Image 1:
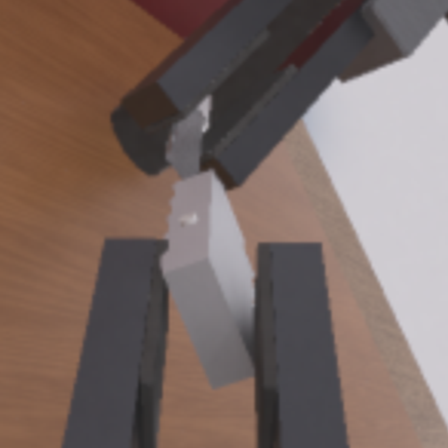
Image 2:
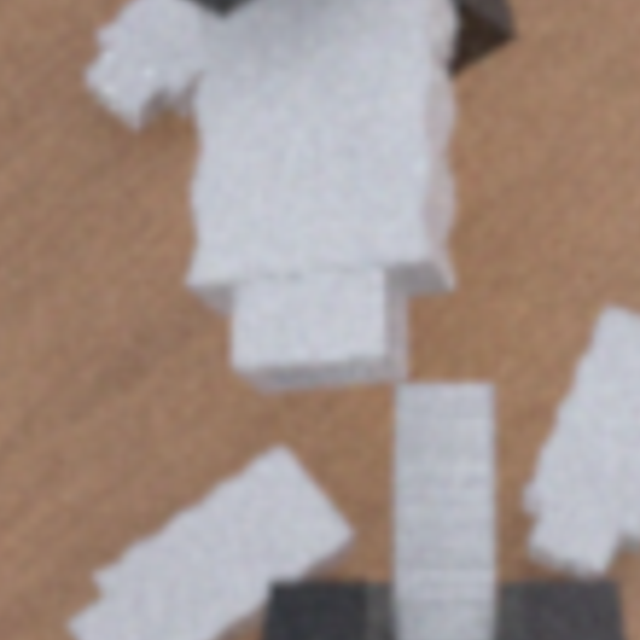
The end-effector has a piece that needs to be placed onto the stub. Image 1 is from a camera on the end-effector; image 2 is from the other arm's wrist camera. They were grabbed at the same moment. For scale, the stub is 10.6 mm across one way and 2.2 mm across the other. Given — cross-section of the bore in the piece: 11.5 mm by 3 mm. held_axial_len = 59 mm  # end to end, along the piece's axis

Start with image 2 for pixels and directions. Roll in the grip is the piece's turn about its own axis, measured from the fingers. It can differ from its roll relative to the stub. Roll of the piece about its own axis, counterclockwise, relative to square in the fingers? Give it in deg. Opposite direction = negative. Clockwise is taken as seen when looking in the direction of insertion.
22

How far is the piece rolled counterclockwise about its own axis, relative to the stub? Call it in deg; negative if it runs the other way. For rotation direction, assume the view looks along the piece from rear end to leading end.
-16

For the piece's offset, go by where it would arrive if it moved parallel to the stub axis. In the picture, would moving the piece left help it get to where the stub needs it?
No

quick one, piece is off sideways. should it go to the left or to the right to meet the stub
to the right

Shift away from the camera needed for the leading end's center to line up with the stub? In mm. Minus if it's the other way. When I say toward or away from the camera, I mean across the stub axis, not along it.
-0.6
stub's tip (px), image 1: (181, 170)
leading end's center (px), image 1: (214, 215)
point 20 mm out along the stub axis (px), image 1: (177, 198)
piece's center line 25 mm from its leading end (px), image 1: (213, 255)
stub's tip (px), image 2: (444, 387)
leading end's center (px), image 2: (320, 375)
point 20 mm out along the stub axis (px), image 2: (444, 213)
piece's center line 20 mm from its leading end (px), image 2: (323, 202)
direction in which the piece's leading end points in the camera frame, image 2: [0.00, 0.96, -0.27]
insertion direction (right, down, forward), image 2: [0.00, 0.96, -0.27]
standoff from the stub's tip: 1.4 mm
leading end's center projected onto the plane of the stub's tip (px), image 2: (319, 387)
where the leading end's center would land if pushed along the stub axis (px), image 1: (214, 213)
